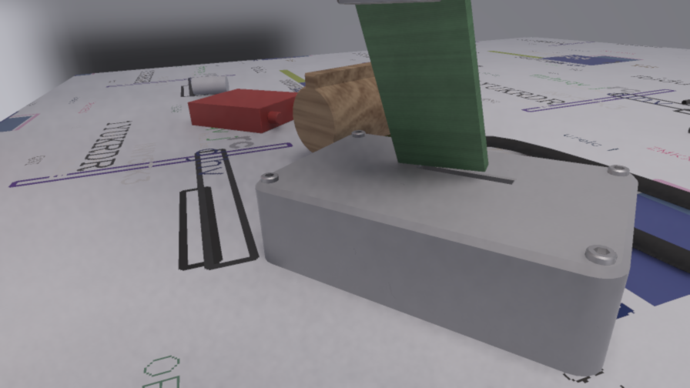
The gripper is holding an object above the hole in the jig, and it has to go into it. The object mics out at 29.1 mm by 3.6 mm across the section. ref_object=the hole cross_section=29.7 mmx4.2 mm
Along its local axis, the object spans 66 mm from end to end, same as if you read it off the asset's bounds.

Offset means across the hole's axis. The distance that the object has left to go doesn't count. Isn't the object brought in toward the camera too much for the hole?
No

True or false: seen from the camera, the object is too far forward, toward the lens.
False

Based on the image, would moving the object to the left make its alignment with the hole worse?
Yes

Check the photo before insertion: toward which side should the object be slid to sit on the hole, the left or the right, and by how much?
The right, 7.2 mm

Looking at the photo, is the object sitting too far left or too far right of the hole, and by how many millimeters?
Too far left, 7.2 mm

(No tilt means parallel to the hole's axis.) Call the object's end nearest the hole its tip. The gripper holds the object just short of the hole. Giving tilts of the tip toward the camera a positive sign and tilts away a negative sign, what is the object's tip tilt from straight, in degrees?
-18.0°

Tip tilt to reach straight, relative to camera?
18.0° toward the camera.

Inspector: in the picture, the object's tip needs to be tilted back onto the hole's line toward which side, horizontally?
Left

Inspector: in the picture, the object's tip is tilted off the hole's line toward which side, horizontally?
Right
